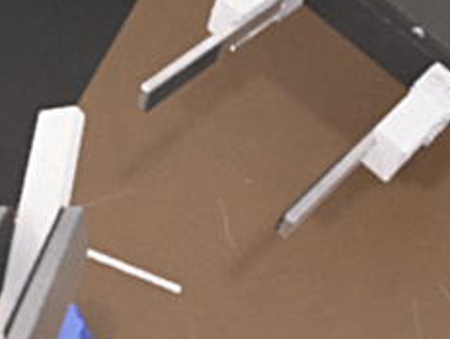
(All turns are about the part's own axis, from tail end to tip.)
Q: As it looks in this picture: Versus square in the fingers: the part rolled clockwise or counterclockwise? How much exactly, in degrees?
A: Counterclockwise, 17°
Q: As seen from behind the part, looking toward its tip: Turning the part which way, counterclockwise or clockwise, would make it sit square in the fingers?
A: Clockwise
